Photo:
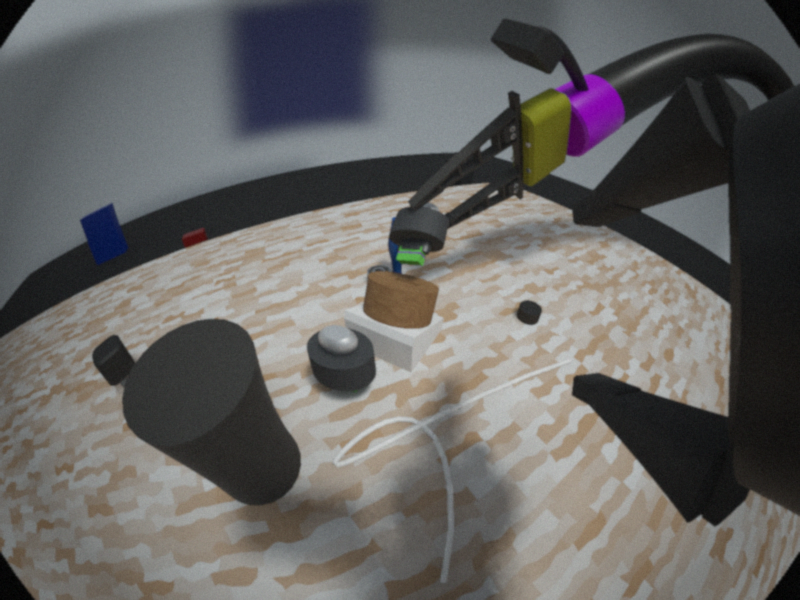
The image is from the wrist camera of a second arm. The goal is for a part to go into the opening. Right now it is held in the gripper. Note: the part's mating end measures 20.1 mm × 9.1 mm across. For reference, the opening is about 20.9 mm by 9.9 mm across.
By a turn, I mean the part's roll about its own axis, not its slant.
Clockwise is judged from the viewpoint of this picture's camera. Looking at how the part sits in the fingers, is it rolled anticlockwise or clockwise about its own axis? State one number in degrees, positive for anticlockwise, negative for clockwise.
8

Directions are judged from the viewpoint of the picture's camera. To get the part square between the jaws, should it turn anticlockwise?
no

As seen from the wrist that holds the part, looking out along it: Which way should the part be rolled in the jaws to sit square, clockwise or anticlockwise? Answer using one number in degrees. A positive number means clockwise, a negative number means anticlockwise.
-8

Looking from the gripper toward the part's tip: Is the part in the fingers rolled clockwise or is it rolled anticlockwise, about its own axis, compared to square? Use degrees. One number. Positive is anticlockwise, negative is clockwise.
-8
